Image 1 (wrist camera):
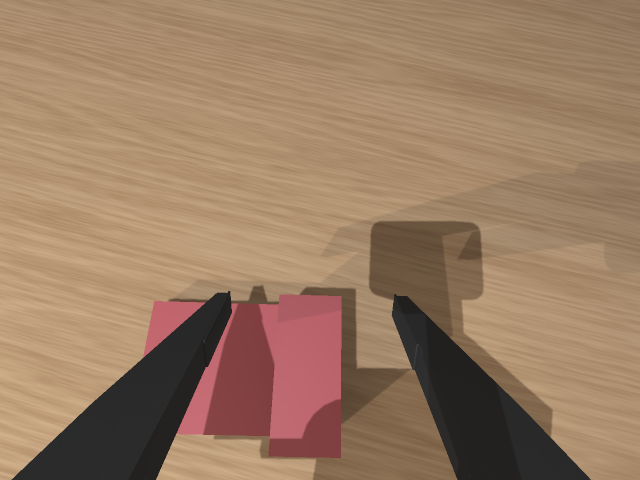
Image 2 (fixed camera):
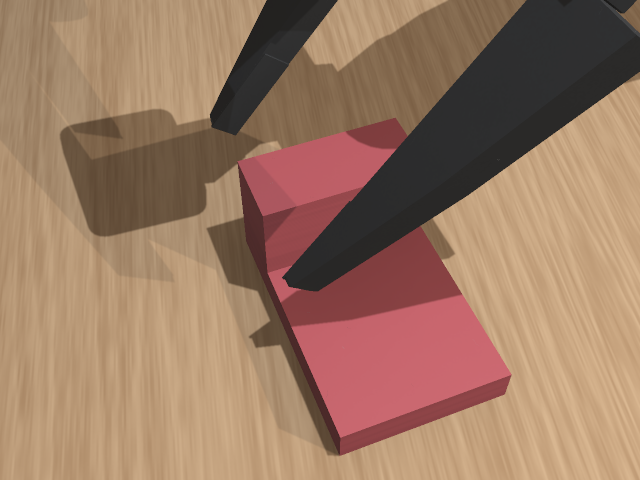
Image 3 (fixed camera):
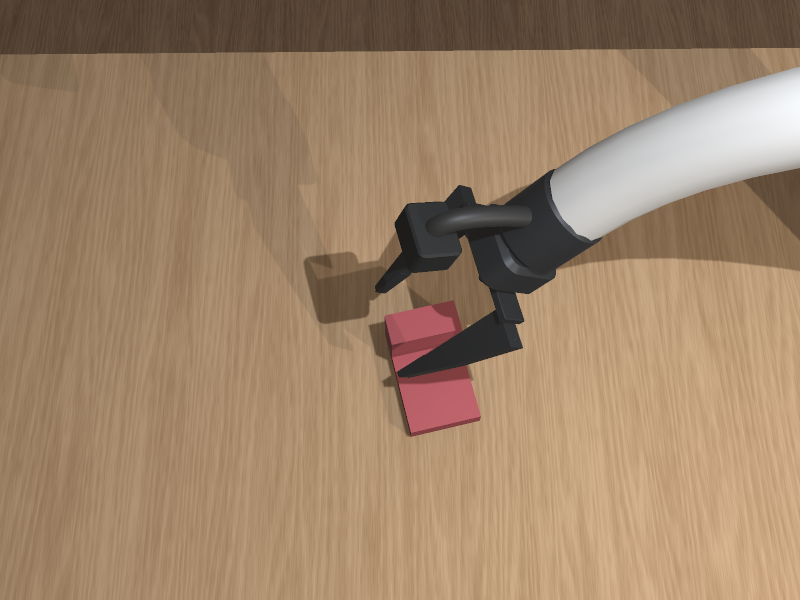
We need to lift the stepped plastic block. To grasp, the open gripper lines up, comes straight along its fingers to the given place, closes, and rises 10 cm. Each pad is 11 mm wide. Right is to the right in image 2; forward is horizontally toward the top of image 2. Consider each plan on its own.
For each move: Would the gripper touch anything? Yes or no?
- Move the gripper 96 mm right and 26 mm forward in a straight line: No
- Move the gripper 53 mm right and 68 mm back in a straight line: Yes
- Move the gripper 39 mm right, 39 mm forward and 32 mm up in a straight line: No
